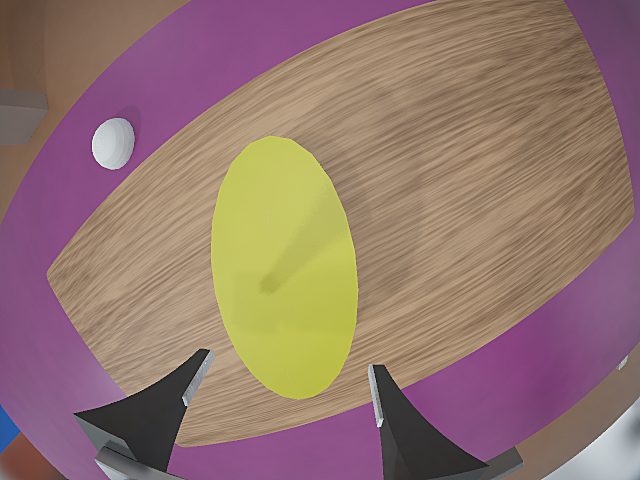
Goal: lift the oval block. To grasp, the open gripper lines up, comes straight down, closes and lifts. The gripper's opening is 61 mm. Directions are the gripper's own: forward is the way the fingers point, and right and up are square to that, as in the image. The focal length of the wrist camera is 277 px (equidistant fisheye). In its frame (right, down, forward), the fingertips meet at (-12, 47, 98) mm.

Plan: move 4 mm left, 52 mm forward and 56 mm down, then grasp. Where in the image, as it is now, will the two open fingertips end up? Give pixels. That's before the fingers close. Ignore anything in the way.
(247, 372) and (340, 380)

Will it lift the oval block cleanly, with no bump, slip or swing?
No

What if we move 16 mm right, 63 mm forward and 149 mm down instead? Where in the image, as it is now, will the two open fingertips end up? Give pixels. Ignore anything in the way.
(281, 441) and (351, 444)

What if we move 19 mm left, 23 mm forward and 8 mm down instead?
(197, 334) and (320, 349)

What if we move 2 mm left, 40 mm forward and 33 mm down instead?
(242, 356) and (347, 365)

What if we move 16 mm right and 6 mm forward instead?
(256, 351) and (404, 358)
